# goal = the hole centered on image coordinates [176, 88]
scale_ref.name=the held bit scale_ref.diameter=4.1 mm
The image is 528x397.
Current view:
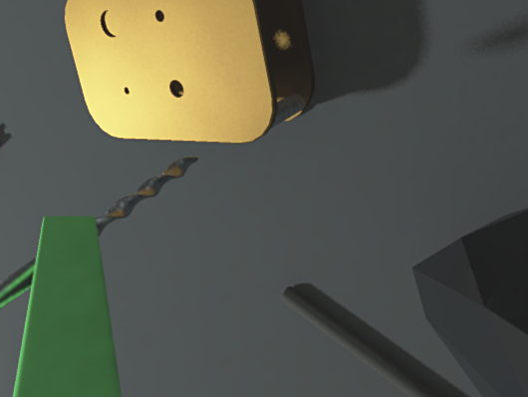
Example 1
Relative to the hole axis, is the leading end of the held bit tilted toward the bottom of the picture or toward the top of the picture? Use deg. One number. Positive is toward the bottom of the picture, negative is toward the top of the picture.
-3

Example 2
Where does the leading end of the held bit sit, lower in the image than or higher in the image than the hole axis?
Lower

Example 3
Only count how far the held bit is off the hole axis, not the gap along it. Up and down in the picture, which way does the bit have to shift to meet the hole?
Up

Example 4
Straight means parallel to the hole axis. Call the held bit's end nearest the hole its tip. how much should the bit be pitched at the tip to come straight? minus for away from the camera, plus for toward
+4°

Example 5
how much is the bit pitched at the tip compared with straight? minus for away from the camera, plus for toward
-4°

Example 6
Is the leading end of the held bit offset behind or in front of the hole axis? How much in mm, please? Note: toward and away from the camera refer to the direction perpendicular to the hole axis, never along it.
In front, 9.0 mm

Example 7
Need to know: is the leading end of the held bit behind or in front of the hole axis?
In front
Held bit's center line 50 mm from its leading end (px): [46, 262]
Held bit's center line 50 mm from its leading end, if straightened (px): [30, 252]
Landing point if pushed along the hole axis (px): [230, 137]
